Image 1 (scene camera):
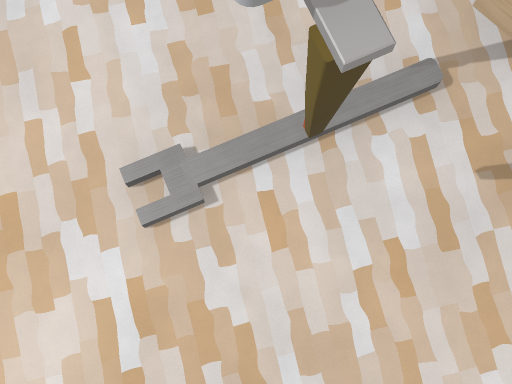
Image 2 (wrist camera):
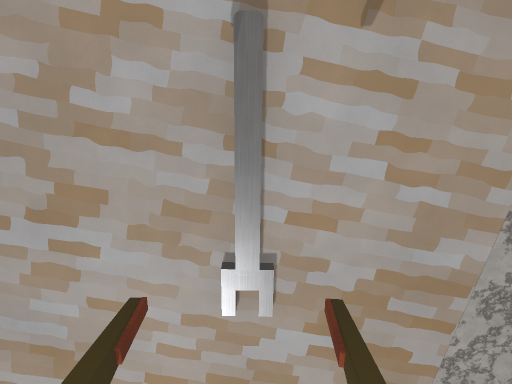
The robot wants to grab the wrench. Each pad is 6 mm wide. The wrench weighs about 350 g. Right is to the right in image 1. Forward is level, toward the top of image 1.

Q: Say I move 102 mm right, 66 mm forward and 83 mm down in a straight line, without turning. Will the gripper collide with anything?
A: No.
